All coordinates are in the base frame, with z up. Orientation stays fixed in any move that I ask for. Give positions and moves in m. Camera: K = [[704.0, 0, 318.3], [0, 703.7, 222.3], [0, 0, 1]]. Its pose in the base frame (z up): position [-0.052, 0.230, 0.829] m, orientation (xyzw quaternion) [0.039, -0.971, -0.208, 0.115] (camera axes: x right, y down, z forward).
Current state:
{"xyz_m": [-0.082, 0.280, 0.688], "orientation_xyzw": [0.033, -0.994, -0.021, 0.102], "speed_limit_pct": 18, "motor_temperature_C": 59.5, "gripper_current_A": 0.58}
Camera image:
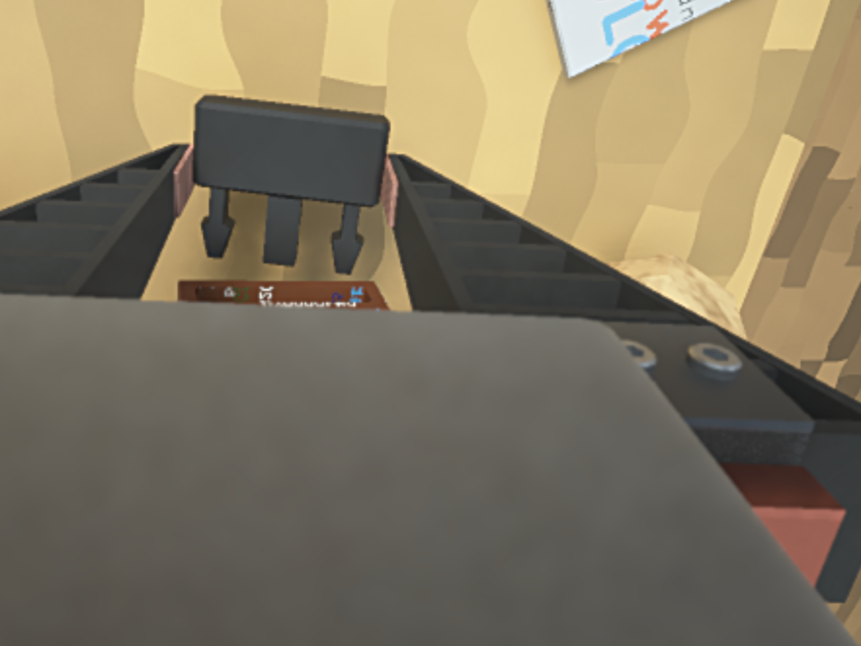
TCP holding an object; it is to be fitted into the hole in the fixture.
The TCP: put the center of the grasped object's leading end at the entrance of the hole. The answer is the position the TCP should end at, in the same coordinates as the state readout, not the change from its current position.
[-0.081, 0.281, 0.702]
